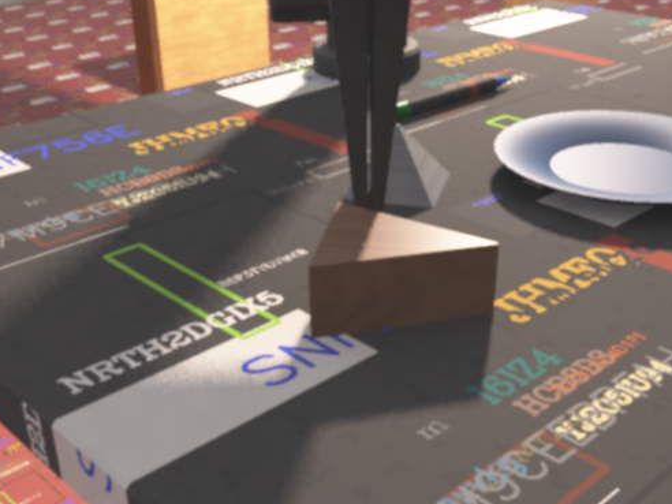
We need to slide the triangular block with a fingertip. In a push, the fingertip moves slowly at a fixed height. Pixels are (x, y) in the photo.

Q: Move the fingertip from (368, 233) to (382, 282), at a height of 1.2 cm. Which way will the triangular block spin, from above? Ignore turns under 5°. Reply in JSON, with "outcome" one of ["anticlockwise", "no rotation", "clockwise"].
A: {"outcome": "anticlockwise"}
